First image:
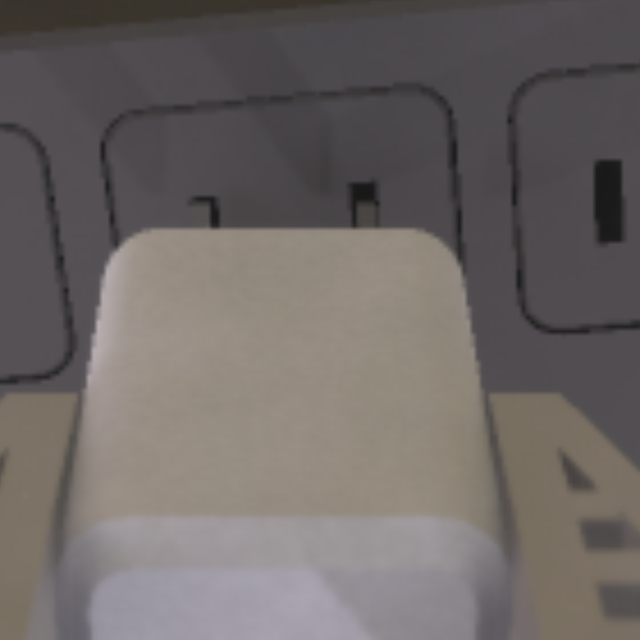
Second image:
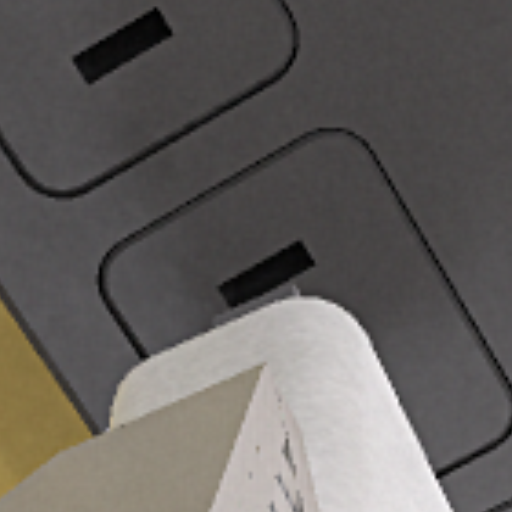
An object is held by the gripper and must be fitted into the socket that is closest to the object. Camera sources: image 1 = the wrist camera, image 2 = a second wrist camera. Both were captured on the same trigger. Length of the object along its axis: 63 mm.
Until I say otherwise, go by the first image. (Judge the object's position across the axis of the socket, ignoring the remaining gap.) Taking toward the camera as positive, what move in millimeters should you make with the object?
-1.4 mm

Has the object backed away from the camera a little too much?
No

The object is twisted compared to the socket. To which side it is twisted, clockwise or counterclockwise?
Clockwise
